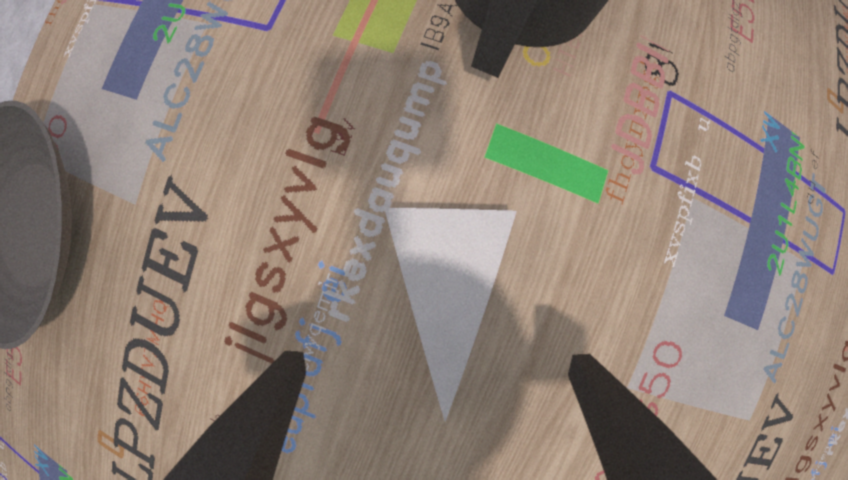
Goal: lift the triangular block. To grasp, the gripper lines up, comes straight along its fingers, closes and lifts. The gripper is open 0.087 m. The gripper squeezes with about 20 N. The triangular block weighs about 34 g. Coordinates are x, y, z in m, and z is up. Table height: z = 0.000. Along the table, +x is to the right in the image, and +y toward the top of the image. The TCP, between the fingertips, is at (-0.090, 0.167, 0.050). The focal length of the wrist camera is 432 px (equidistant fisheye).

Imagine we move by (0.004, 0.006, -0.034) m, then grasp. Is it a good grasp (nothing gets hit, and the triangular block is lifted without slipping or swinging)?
No

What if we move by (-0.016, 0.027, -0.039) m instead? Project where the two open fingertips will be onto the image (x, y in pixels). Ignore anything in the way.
(291, 270) and (504, 274)

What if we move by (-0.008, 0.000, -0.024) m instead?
(301, 343) and (530, 347)

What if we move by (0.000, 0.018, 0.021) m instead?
(282, 321) and (597, 324)

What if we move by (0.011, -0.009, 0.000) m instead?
(337, 390) and (596, 388)

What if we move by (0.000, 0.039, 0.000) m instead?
(301, 240) and (574, 245)

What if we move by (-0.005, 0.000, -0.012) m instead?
(298, 351) and (545, 355)

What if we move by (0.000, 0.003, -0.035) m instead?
(327, 331) and (542, 334)
